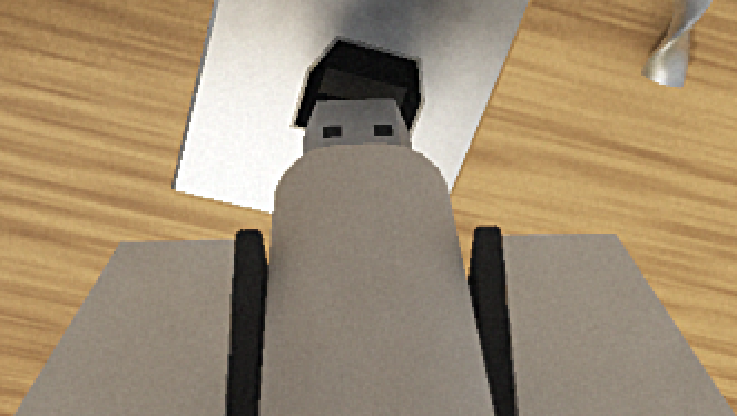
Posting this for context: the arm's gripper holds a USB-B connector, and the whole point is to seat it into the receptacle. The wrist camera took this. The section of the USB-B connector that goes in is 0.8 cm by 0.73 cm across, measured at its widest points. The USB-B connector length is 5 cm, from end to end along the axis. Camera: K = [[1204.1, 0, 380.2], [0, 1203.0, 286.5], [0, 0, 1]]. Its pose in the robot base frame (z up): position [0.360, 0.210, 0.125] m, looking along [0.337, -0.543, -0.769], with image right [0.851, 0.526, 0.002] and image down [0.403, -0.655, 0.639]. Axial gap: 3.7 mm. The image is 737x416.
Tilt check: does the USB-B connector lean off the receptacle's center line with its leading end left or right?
Left
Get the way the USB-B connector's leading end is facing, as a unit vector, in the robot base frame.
[0.04, -0.14, -0.99]
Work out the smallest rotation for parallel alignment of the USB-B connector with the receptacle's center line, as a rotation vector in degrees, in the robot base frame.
[8, 2, 0]
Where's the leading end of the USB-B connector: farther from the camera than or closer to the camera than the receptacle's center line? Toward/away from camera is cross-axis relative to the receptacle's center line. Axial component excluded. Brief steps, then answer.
Leading end at [356, 144], receptacle at [362, 95]
Gap along the axis ≈ 3.7 mm
Pushed straight in, it lands at [357, 117]
Its miss has a component of 22.0 px farther from the camera
Scale that way ≈ 11.31 px/mm
Offset = 22.0 / 11.31 = 1.9 mm
So: Farther
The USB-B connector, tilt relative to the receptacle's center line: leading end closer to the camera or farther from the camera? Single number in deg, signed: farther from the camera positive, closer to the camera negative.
8
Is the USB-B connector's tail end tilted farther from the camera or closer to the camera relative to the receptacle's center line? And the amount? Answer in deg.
Closer, 8°
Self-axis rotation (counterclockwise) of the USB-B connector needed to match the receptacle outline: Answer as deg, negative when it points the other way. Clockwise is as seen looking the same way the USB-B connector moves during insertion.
-17
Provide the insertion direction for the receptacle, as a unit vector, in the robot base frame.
[0.00, 0.00, -1.00]
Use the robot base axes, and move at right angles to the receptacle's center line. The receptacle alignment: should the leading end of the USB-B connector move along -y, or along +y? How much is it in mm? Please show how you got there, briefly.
Move right ≈ 0.4 mm, along [0.87, 0.50, 0.00]
Move farther from the camera ≈ -1.9 mm, along [0.50, -0.87, 0.00]
y: 0.4 × 0.5 + -1.9 × -0.87 = 1.9 mm
So: +y, 1.9 mm
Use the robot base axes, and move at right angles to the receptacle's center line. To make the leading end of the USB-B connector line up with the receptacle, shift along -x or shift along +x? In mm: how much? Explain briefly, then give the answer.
Move right ≈ 0.4 mm, along [0.87, 0.50, 0.00]
Move farther from the camera ≈ -1.9 mm, along [0.50, -0.87, 0.00]
x: 0.4 × 0.87 + -1.9 × 0.5 = -0.6 mm
So: -x, 0.6 mm
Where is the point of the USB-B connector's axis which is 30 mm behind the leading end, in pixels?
[372, 383]
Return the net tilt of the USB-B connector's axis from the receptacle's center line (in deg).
8°
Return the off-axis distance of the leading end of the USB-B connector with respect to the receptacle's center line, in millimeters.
2.0 mm
